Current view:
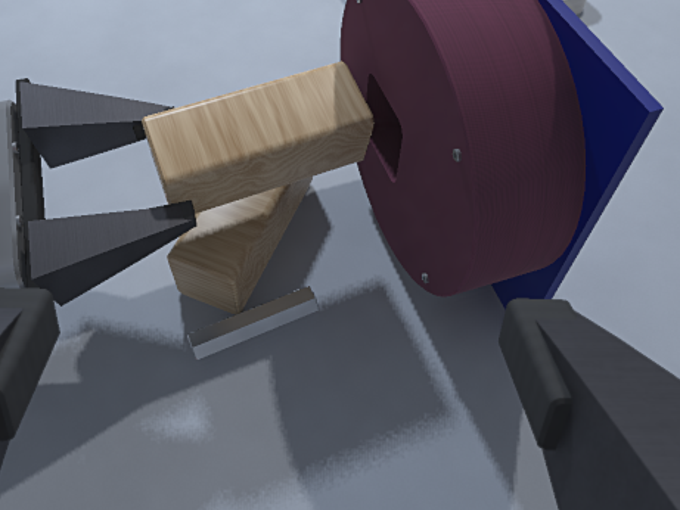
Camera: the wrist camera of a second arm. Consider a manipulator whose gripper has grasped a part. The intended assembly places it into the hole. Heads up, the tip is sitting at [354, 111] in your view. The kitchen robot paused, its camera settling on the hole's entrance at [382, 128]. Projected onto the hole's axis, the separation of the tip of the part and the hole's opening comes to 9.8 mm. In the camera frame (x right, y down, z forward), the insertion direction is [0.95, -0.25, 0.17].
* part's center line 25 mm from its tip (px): [303, 126]
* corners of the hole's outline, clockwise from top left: [368, 67], [403, 128], [394, 187], [363, 128]
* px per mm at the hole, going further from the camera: 0.7
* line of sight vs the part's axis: 71°
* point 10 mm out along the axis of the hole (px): [361, 133]
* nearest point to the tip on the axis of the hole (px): [361, 133]
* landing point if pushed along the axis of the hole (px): [374, 106]
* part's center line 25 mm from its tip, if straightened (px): [302, 124]
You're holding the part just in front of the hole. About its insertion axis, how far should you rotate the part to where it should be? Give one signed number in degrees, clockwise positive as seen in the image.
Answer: -12°
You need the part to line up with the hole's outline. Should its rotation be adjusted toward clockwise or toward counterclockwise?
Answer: It should be adjusted toward counterclockwise.
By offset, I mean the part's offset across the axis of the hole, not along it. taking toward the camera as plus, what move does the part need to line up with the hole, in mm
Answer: +4 mm
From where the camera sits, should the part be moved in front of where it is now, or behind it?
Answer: in front
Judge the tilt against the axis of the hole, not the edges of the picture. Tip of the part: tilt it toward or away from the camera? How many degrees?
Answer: Toward, 3°
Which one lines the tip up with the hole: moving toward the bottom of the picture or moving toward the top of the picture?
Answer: down
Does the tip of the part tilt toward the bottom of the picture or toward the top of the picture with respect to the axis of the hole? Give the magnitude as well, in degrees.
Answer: 3° up
